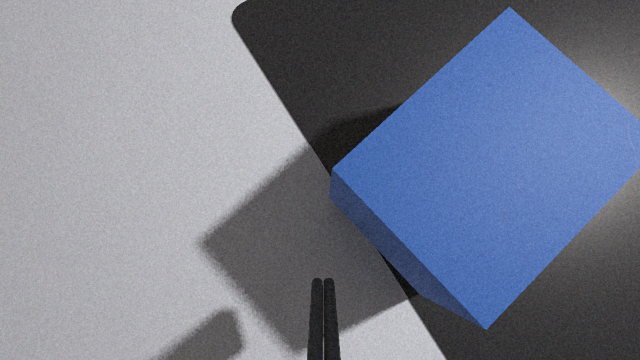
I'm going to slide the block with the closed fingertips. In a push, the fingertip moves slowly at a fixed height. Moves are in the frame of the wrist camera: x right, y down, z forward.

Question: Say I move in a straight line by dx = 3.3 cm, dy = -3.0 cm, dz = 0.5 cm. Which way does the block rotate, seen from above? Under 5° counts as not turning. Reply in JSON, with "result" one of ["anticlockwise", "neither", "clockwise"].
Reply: {"result": "neither"}

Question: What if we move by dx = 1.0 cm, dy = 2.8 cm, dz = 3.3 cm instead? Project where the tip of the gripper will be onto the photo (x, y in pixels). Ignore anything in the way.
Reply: [348, 344]
